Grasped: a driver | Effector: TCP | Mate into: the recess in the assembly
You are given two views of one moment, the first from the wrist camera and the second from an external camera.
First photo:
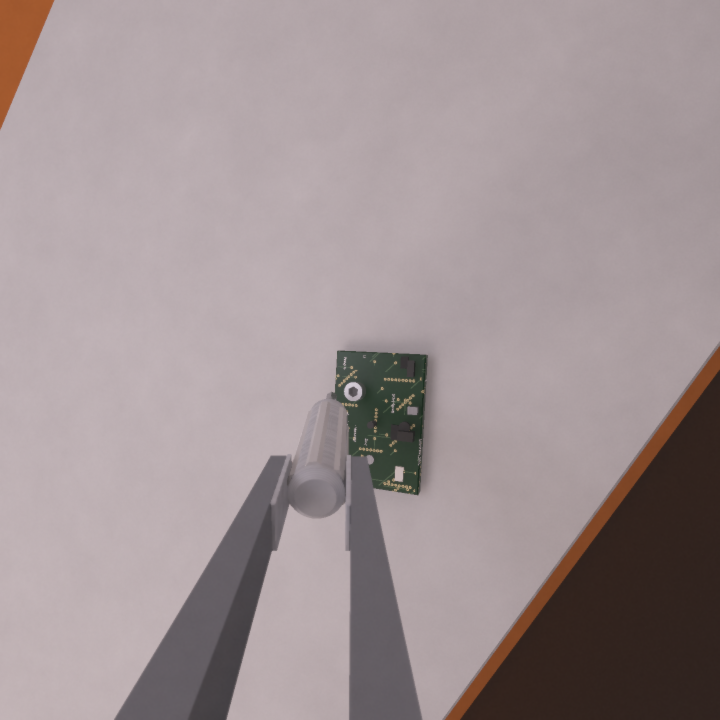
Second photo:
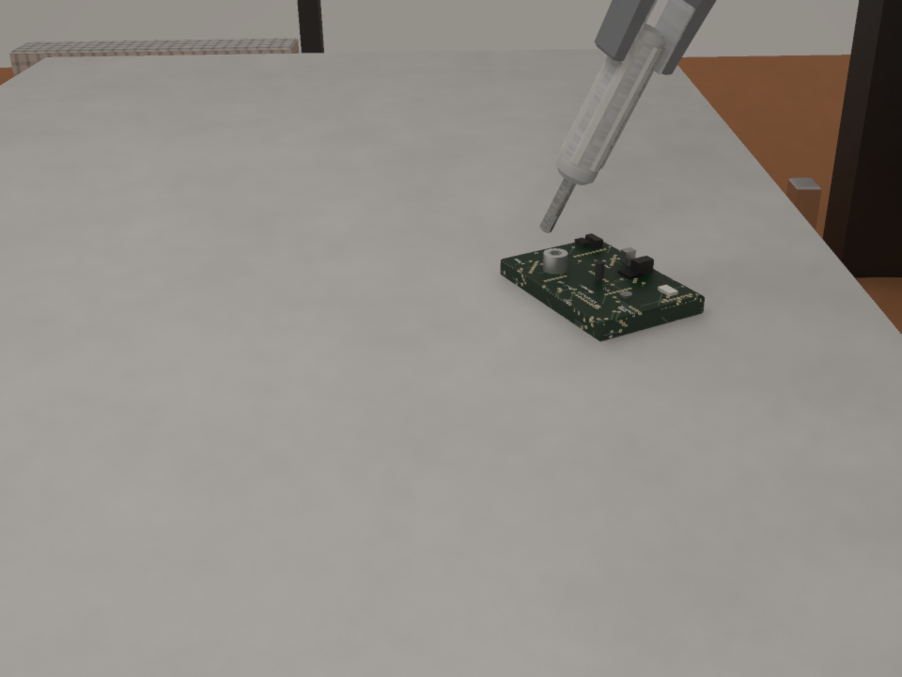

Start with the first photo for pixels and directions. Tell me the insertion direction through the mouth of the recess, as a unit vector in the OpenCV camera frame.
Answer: [0.30, 0.04, 0.95]
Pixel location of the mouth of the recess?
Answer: [353, 391]
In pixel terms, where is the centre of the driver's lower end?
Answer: [331, 396]
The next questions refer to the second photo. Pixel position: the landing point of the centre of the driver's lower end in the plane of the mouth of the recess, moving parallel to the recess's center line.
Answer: [544, 258]
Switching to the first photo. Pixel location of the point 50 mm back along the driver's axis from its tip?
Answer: [326, 429]
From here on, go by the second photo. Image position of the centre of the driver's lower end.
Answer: [545, 229]
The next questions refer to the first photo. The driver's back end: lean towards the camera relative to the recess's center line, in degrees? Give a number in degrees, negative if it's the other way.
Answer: +16
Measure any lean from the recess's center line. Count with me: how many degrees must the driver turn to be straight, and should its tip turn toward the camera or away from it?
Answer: 16 degrees, toward the camera.
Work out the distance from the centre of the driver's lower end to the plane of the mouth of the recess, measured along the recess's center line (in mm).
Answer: 15 mm
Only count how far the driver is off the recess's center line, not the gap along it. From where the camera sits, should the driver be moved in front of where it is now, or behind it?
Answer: in front
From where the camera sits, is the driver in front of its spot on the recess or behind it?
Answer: behind
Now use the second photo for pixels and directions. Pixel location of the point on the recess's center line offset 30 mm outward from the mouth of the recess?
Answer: [557, 197]
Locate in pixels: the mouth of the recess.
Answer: [555, 253]
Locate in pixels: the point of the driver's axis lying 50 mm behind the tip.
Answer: [589, 142]
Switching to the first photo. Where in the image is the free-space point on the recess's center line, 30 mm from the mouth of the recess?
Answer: [336, 393]
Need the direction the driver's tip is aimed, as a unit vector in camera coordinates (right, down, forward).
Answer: [-0.02, -0.23, 0.97]
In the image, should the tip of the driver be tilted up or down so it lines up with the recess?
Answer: down
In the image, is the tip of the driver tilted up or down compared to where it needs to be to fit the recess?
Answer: up
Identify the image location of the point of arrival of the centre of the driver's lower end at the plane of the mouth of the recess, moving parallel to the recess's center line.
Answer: [340, 395]
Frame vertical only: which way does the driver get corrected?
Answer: Toward the top
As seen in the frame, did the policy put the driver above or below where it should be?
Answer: Below
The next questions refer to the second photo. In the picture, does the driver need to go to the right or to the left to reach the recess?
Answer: It needs to go to the right.
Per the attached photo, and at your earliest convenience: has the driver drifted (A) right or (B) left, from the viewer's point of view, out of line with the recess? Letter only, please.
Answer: B
